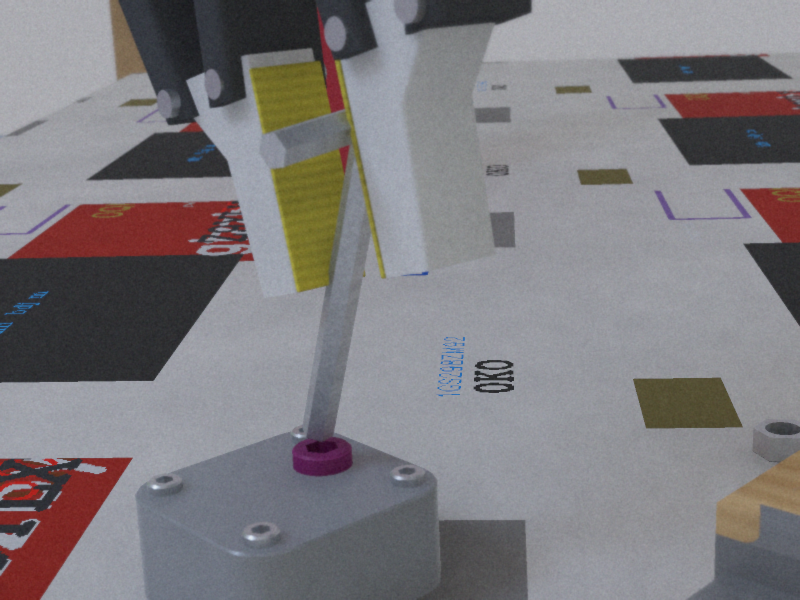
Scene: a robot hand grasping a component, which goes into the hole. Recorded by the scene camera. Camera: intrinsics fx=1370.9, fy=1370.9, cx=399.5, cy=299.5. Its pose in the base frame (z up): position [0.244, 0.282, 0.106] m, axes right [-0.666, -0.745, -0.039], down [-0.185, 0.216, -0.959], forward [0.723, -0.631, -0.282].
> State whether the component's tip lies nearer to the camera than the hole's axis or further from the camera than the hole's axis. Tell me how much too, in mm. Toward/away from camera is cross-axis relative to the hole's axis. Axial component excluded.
Further, 1.0 mm
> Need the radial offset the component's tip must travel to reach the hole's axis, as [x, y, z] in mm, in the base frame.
[-1.1, 0.2, 0.0]
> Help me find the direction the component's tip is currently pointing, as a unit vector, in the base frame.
[0.34, -0.03, -0.94]
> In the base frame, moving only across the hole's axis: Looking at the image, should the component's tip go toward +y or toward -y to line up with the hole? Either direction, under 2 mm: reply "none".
none
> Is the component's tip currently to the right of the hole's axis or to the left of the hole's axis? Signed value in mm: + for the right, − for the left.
-0.6
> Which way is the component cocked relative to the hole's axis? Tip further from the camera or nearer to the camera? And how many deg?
Further, 17.0 degrees
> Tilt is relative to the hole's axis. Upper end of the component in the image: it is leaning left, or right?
right
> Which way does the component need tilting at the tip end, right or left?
Right
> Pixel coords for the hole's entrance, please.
(321, 446)
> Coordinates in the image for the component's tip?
(317, 432)
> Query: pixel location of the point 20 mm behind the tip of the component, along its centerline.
(335, 332)
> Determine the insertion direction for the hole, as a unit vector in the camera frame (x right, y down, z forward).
[0.04, 0.96, 0.28]
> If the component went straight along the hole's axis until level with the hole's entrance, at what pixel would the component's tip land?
(318, 444)
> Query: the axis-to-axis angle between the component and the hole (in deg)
20.0 degrees
